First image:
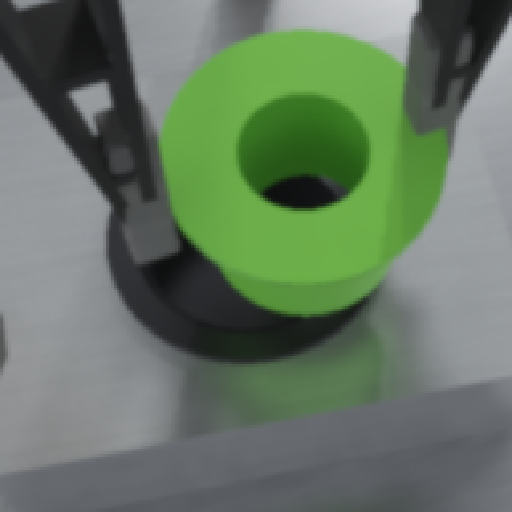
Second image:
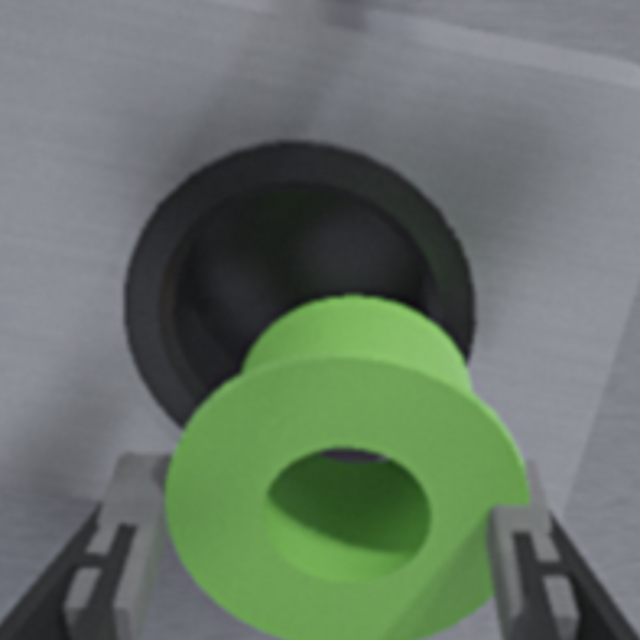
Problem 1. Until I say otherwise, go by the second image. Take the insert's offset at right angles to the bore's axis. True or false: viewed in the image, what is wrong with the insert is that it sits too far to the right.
True
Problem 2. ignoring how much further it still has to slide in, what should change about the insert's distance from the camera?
make it closer
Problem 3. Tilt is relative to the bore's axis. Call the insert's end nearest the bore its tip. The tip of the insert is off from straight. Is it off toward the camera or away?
toward
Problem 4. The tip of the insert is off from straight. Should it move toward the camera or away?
away
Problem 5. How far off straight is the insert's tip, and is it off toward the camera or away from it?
5°, toward the camera
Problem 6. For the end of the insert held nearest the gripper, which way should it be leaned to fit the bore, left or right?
right
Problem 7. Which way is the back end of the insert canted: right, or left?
It's canted left.
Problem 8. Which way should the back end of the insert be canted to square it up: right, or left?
It should be canted right.
